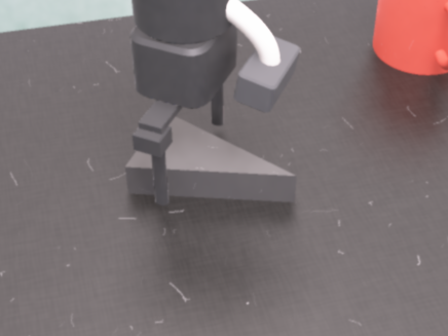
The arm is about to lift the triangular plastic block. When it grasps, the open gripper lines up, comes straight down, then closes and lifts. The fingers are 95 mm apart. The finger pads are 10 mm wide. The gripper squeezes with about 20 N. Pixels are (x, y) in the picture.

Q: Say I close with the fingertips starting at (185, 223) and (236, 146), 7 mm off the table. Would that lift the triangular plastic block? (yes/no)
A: yes
